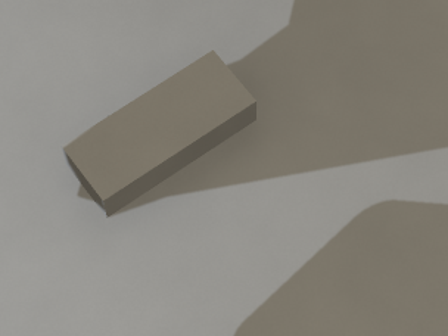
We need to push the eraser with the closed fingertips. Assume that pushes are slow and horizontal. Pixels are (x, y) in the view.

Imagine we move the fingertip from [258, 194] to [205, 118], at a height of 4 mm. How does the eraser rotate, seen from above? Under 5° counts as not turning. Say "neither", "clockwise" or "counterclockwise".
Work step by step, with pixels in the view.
In the view, it goes mostly up.
The center of mass is at [160, 132]. Projected to the push's height, it's at [161, 136].
The push's line passes right of the center of mass.
Pushing up, right of the center of mass, turns it counterclockwise.
Answer: counterclockwise
